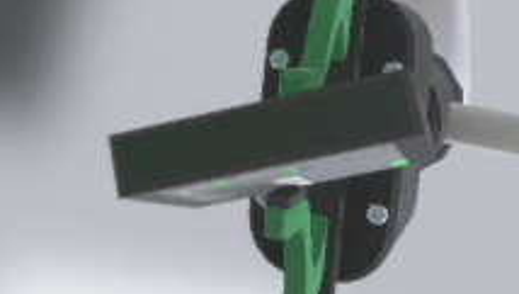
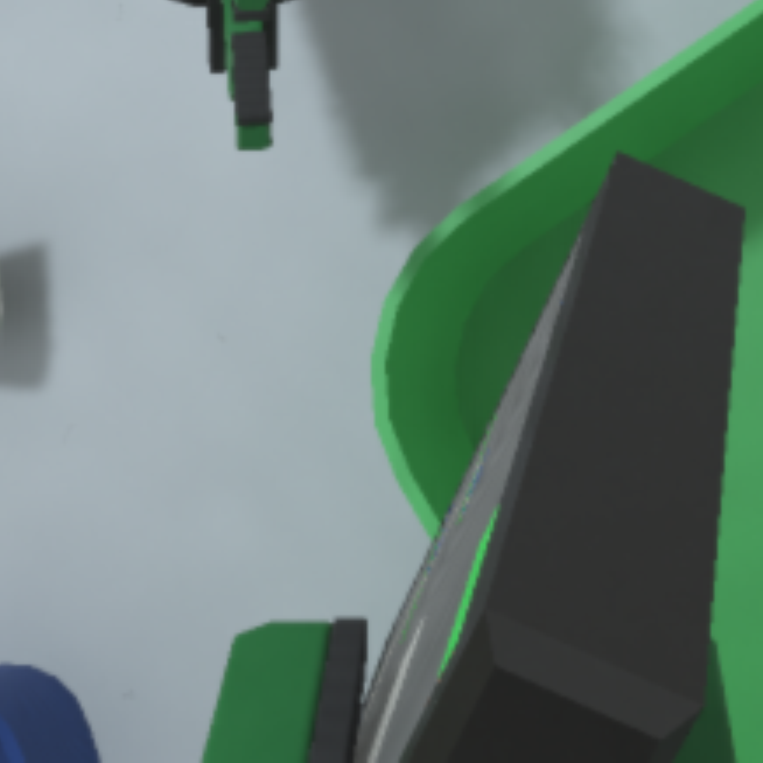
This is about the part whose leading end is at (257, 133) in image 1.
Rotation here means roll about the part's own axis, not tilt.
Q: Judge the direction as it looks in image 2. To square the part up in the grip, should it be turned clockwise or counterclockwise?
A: Counterclockwise
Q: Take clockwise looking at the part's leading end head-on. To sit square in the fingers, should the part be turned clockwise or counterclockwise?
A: Clockwise
